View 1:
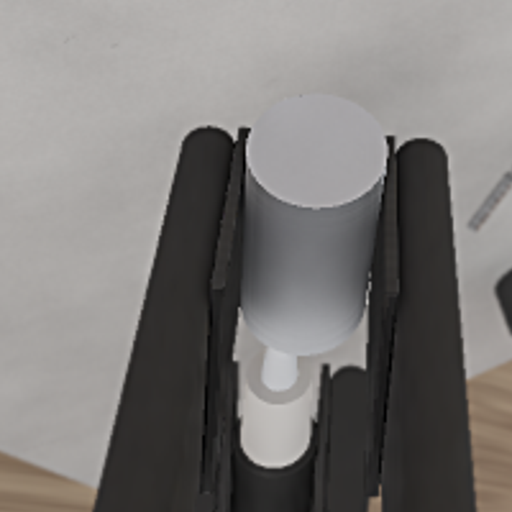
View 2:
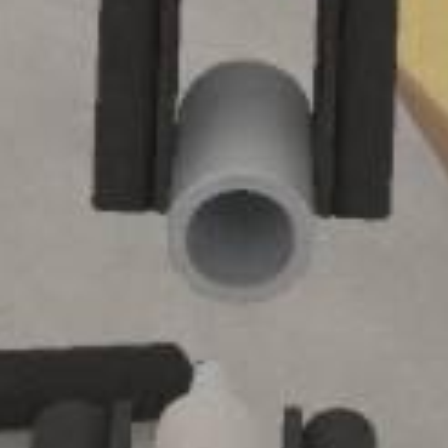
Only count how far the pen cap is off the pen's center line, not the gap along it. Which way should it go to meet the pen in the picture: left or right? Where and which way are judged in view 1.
Left

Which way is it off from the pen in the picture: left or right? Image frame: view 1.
Right

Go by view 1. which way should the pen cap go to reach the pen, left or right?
left

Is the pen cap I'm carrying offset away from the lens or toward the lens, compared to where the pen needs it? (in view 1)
It's offset toward the lens.
